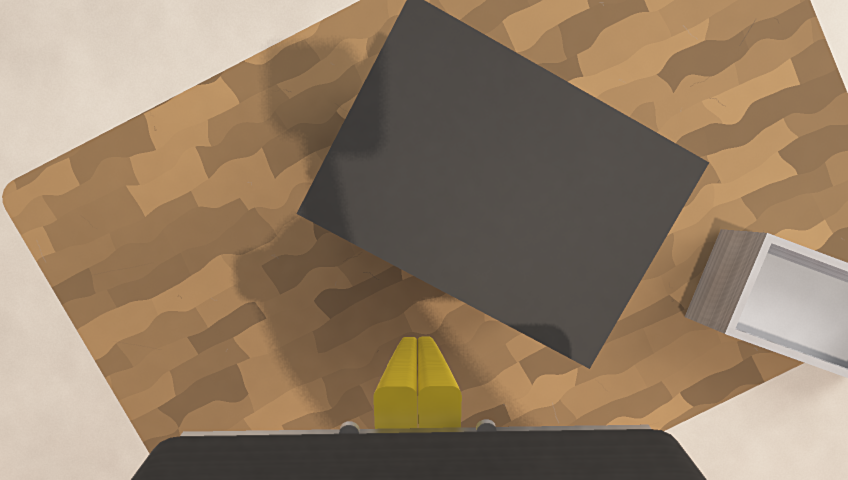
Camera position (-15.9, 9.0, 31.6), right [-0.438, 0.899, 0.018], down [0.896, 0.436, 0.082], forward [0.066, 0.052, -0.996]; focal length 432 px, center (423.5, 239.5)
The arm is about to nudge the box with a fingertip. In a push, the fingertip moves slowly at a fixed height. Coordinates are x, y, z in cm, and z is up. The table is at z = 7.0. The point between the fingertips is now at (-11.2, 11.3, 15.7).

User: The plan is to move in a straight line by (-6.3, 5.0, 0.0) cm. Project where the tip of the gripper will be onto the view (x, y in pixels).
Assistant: (611, 254)

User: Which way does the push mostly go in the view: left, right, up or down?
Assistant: right

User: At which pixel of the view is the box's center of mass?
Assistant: (482, 191)

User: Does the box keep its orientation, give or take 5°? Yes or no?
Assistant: No

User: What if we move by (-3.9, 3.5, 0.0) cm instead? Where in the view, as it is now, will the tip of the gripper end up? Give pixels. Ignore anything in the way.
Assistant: (548, 293)

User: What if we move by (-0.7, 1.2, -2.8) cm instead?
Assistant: (449, 321)

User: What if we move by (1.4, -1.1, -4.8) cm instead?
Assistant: (384, 328)
